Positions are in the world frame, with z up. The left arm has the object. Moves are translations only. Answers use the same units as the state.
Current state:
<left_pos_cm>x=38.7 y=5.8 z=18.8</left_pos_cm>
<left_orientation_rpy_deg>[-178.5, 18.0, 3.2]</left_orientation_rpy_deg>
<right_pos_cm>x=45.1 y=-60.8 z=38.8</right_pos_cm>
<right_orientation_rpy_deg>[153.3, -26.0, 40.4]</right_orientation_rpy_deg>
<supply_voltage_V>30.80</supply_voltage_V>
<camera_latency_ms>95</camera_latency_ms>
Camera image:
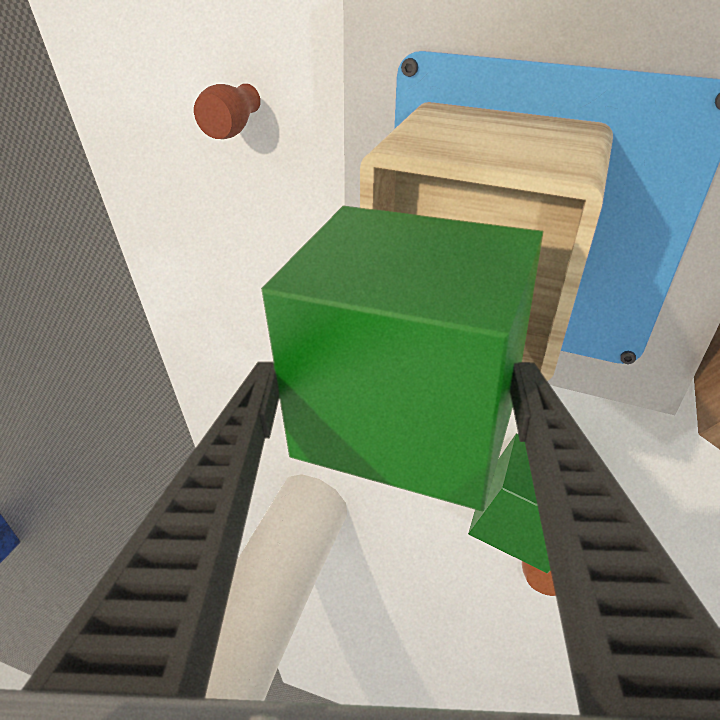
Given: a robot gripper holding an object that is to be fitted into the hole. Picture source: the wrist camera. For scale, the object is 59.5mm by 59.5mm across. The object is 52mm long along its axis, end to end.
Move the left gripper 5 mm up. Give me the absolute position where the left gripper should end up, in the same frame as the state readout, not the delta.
x=38.7 y=5.8 z=19.3

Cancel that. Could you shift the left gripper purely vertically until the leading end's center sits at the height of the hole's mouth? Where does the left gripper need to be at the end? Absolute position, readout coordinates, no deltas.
x=38.7 y=5.8 z=16.9
